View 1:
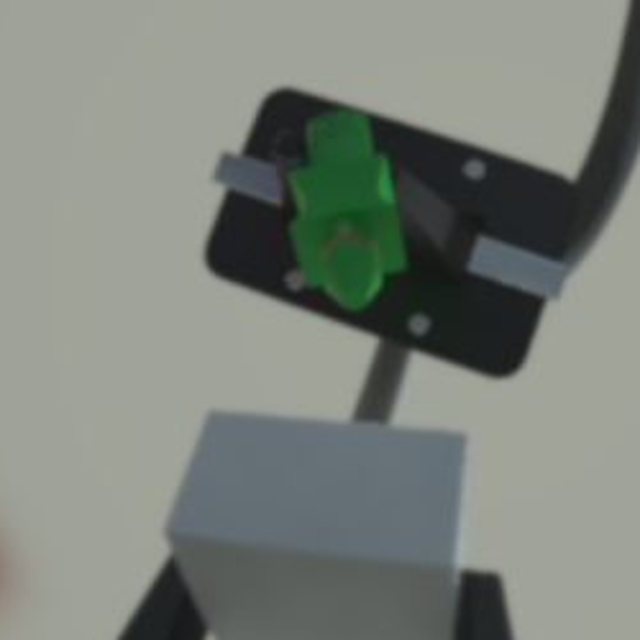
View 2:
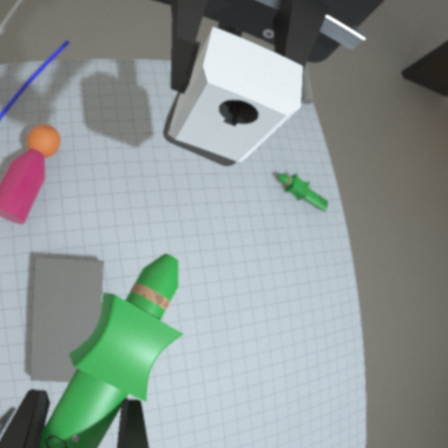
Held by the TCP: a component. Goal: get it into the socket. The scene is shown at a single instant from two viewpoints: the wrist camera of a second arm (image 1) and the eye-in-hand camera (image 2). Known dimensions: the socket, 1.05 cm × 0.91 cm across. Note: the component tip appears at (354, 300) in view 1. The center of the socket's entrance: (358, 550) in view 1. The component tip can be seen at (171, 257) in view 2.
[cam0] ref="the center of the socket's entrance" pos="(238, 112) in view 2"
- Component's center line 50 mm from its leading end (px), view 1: (338, 137)
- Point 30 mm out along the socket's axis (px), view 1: (392, 370)
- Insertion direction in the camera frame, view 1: [-0.07, 0.61, -0.79]
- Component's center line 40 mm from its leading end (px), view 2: (80, 422)
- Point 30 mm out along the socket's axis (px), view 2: (215, 229)
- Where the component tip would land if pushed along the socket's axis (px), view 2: (205, 116)
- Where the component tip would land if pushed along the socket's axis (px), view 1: (299, 512)
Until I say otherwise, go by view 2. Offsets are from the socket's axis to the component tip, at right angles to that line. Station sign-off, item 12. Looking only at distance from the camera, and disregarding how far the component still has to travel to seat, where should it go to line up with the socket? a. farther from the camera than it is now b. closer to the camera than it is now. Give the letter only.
b
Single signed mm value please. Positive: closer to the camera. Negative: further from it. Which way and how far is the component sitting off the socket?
-5
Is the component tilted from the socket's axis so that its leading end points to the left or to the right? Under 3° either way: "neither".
Right
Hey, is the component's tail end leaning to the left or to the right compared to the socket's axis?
Left
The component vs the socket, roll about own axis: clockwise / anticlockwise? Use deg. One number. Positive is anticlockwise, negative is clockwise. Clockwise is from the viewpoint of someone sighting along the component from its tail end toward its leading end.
-7
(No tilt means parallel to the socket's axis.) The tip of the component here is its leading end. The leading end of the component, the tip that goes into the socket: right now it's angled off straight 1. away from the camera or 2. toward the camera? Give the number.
1
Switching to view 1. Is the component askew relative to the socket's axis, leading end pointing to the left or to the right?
Right
